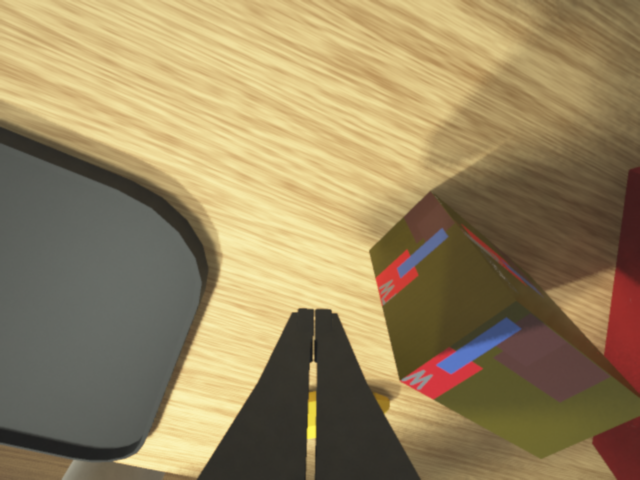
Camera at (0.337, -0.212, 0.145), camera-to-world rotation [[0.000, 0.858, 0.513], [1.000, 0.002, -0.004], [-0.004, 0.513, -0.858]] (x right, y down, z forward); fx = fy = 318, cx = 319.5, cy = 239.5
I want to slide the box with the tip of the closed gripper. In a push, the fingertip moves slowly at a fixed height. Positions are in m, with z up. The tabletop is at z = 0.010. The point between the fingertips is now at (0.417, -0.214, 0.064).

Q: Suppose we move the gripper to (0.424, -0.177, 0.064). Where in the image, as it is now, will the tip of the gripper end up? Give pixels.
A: (417, 333)

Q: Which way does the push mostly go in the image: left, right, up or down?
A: right

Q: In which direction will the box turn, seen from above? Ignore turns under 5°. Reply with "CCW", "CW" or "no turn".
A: no turn
